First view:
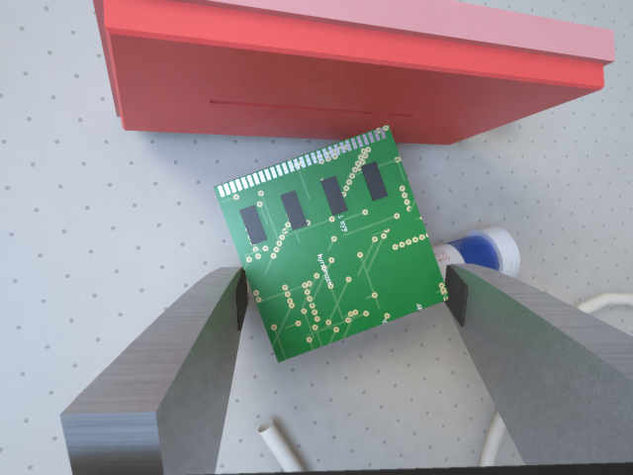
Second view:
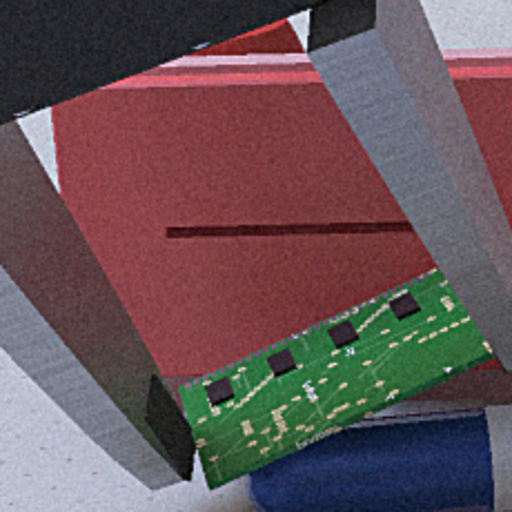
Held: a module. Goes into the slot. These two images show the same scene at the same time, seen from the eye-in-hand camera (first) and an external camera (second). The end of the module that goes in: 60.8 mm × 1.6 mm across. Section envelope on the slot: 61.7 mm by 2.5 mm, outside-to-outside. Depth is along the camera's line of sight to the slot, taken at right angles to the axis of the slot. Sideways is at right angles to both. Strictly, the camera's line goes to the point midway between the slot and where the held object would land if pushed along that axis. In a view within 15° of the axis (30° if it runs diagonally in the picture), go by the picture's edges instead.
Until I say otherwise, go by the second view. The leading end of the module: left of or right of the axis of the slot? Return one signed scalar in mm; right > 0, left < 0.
+9.9
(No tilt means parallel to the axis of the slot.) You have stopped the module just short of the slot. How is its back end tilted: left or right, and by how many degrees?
Right, 14°
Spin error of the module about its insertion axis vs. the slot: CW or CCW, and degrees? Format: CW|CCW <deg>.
CCW 19
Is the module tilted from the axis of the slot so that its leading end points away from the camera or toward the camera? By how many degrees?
11° away
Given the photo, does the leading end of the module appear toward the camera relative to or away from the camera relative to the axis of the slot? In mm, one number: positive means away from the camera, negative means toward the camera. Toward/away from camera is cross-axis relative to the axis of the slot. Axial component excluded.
+17.2
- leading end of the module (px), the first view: [301, 155]
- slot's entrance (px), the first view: [319, 109]
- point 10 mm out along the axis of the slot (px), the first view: [321, 144]
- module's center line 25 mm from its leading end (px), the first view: [327, 227]
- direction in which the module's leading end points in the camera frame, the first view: [-0.34, -0.94, -0.03]
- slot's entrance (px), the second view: [306, 229]
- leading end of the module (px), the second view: [310, 330]
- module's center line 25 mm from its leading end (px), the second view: [327, 363]
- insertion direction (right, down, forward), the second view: [0.04, -0.29, 0.96]
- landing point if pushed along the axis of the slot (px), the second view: [316, 315]
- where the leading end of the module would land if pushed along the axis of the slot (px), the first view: [299, 127]
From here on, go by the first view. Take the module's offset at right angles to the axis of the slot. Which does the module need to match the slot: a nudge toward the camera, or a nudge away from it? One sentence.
It needs a nudge toward the camera.
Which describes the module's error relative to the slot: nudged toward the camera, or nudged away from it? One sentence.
It's nudged away from the camera.
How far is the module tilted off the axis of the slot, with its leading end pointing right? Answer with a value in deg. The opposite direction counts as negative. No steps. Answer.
-17
